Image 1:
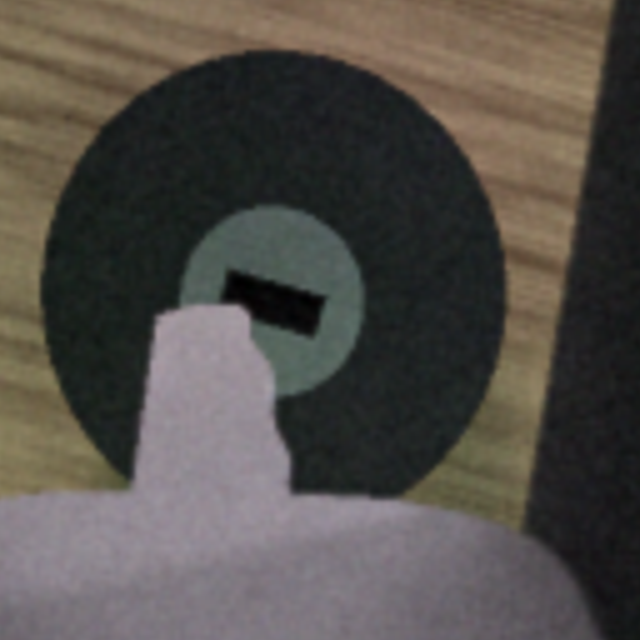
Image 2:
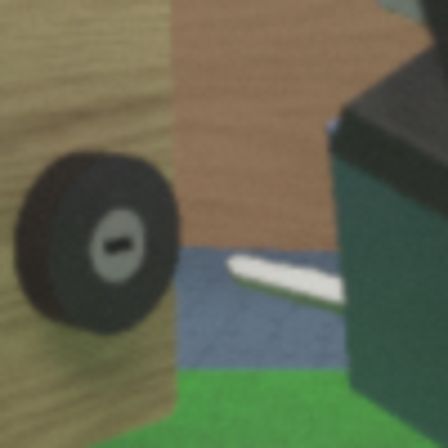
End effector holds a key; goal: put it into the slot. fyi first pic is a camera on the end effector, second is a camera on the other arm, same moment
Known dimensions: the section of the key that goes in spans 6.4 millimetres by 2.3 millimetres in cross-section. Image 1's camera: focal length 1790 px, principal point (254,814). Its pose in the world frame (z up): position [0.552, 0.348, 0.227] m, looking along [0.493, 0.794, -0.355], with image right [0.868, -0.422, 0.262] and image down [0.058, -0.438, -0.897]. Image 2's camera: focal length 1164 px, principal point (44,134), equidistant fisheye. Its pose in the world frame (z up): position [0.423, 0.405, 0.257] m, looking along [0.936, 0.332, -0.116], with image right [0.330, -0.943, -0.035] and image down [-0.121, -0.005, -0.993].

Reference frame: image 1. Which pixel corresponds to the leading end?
(219,326)

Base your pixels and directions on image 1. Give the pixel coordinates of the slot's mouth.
(271,303)

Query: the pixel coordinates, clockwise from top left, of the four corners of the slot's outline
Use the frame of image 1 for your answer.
(227,267), (327,296), (315,339), (216,310)

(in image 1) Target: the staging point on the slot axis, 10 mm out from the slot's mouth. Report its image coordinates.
(260,316)

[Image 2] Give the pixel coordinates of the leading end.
(231,266)

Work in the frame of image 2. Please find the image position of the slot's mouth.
(118,245)

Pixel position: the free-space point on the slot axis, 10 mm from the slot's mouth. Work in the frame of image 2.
(160,253)

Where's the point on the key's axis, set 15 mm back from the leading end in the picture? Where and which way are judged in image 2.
(315,288)

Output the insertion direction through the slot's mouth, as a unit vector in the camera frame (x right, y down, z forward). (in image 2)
[-0.65, -0.07, 0.76]

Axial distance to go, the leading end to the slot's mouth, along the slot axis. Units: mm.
27 mm

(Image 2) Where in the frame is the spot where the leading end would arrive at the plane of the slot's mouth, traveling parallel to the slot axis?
(113,243)

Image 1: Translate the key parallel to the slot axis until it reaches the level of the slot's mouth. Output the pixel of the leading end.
(256,289)

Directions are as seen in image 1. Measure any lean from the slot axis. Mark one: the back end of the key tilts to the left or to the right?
right

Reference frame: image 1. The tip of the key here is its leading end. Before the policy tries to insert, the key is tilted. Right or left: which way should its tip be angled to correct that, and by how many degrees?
Right, 5.2 degrees

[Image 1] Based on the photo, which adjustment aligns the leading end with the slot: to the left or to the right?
Right

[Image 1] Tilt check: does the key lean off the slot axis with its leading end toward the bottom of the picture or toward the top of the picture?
Up

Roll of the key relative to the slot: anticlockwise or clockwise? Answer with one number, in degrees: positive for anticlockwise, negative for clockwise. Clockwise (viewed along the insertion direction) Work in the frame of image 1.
13.6

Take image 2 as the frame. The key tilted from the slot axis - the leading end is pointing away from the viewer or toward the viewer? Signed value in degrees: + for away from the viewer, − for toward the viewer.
-8.7

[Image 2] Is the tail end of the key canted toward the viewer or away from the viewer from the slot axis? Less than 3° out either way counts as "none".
Away
